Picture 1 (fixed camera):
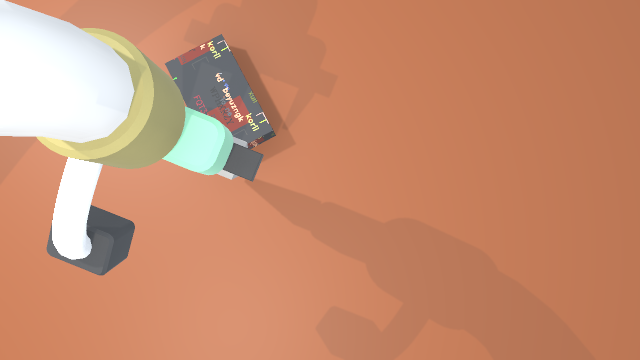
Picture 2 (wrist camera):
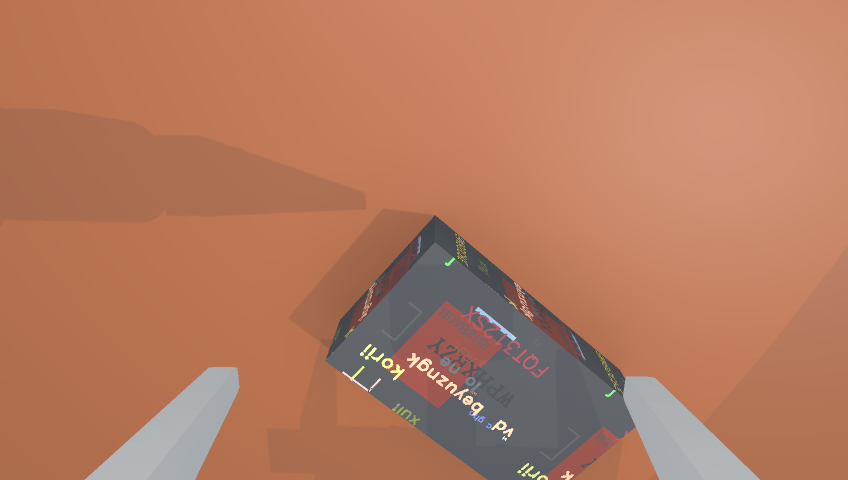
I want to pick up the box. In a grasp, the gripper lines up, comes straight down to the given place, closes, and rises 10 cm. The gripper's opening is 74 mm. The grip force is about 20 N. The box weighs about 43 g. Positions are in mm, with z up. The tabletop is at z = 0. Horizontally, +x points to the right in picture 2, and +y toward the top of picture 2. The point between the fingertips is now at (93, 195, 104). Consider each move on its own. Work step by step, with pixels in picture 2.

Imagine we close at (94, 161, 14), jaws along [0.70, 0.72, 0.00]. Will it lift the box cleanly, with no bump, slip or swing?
Open fingertips: (368, 383) and (510, 254)
Their height above the table: 14 mm
Way in: clear.
The fingers overlap it by 17 mm from their tips.
Width at the pads: 57 mm
Once gripped, the pads press on it head-on.
Weight: about 43 g
Center of mass: (484, 365), 25 mm horizontally from the middle of where it's gripped
The pads can hold that.
Answer: Yes

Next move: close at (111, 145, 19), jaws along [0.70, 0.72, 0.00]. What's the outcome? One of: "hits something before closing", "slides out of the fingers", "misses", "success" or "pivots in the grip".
Open fingertips: (410, 429) and (557, 303)
Their height above the table: 19 mm
Way in: clear.
The fingers overlap it by 11 mm from their tips.
Width at the pads: 57 mm
Once gripped, the pads press on it head-on.
Weight: about 43 g
Center of mass: (484, 365), 3 mm horizontally from the middle of where it's gripped
The pads can hold that.
Answer: success
